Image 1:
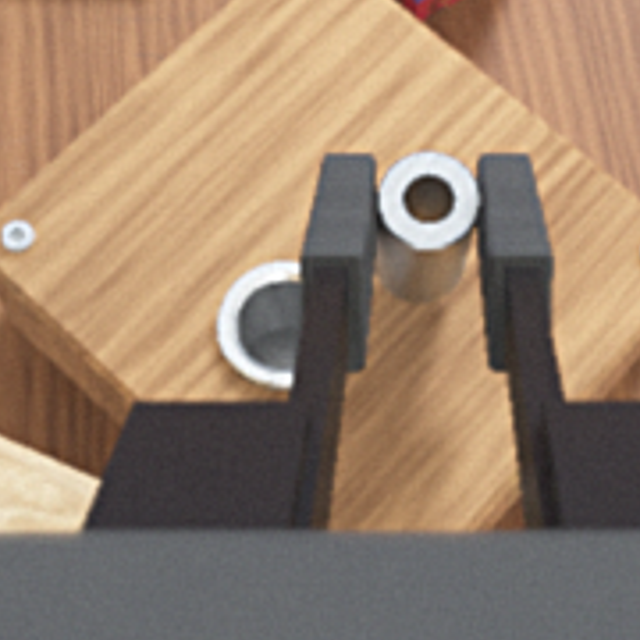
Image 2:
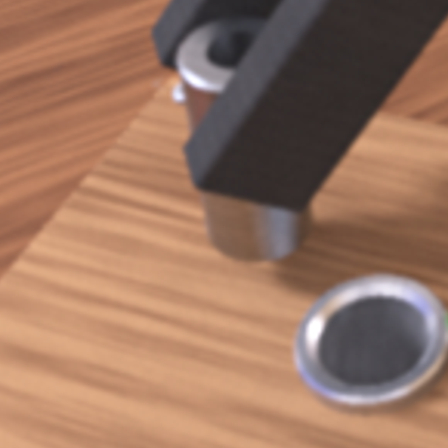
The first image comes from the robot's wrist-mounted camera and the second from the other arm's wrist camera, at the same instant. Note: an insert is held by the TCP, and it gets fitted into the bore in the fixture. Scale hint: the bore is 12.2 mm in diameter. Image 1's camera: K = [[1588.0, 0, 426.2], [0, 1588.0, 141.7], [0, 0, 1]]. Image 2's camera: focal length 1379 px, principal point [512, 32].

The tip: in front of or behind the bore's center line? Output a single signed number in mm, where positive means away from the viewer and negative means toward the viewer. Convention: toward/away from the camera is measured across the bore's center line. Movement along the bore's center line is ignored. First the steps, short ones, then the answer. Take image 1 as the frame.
Image 1: tip at [419, 259], bore at [283, 321]
Image 2: tip at [260, 222], bore at [372, 334]
Let g be the gap along the axis, d the offset away from image 1's camera, and s the offset to the right in image 1
s ≈ 17.1 mm
In image 1 it looks 6.9 mm out along the axis: 0.32 g + 0.94 d - 0.12 s = 6.9
In image 2 it looks 14.7 mm out along the axis: 0.64 g - 0.07 d + 0.77 s = 14.7
Solving: g = 3.3 mm, d = 8.4 mm
Answer: 8.4
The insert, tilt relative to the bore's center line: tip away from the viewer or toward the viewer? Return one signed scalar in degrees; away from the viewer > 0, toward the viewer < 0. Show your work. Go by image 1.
If it were straight, the insert would be seen about 21° from end-on
It's seen about 16° from end-on
Its rear end leans 21 - 16 = 5° toward the viewer, so its tip points away from the viewer
Answer: 5
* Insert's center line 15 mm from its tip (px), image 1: [425, 224]
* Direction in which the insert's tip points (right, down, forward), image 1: [-0.05, 0.35, 0.94]
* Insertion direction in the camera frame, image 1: [-0.06, 0.42, 0.90]
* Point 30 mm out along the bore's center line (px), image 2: [331, 126]
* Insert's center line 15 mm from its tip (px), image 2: [246, 123]
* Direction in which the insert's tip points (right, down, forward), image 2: [-0.02, 0.78, 0.62]
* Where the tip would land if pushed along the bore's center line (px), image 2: [265, 243]
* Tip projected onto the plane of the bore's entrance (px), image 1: [418, 268]
